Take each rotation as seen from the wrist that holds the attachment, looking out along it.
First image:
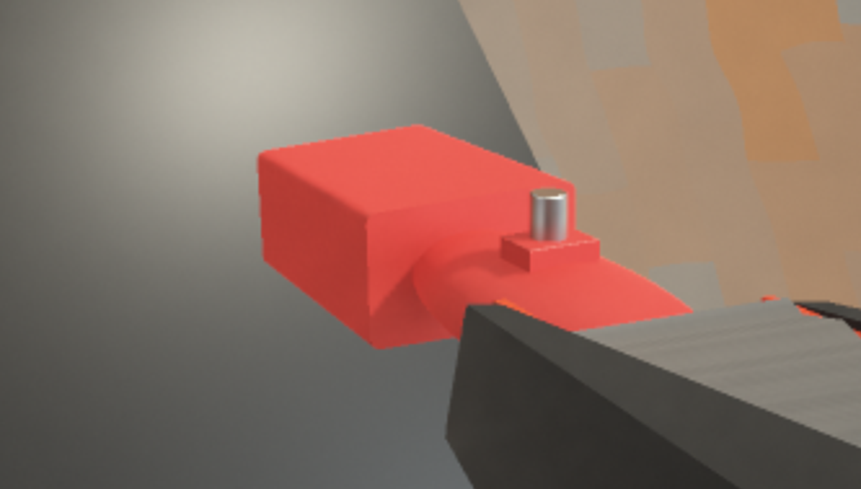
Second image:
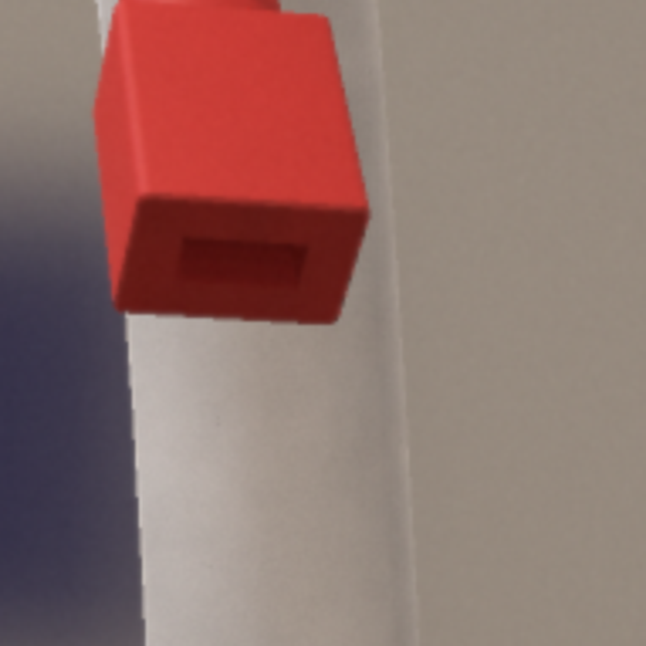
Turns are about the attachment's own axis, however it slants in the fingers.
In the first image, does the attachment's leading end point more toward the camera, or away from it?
Away

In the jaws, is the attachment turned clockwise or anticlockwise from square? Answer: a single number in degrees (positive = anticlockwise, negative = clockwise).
9

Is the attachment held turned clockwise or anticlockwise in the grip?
Anticlockwise
